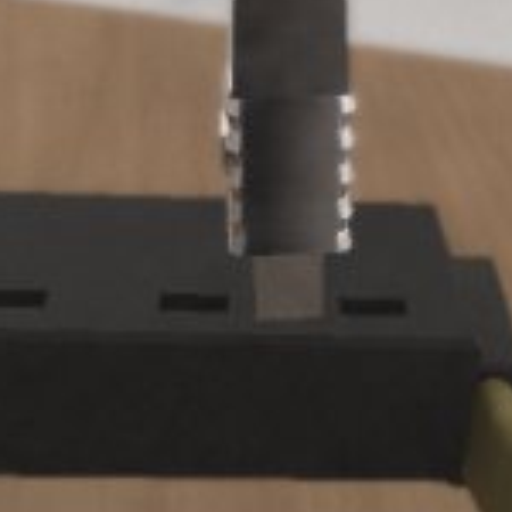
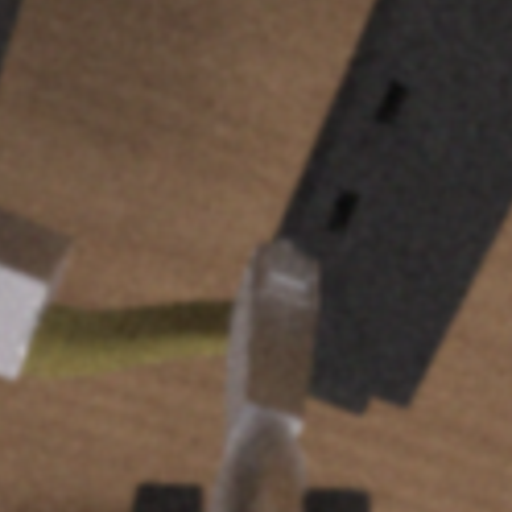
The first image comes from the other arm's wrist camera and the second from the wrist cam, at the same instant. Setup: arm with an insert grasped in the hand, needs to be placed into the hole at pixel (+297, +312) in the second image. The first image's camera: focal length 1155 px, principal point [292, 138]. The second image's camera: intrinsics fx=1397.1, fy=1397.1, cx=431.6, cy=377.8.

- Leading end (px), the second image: [278, 258]
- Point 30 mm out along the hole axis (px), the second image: [288, 430]

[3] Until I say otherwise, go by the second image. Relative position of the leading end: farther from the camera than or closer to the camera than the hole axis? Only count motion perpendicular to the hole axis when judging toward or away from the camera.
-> Closer
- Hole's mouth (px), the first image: [373, 306]
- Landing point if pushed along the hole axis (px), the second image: [280, 247]
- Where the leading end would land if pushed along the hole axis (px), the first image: [286, 342]
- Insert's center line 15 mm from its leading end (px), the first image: [287, 156]
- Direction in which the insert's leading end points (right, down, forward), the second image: [-0.06, -0.46, 0.89]
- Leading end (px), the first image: [288, 311]
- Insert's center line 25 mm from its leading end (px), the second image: [271, 340]
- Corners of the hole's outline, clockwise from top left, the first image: [338, 297], [404, 299], [408, 316], [340, 314]

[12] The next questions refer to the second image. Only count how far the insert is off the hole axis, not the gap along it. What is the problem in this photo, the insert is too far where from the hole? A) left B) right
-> A

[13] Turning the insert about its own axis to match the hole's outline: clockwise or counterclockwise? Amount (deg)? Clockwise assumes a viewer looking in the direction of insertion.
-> 1° clockwise

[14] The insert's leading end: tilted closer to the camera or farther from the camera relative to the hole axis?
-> Farther

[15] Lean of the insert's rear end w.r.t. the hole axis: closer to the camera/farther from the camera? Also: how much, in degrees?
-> 4° closer
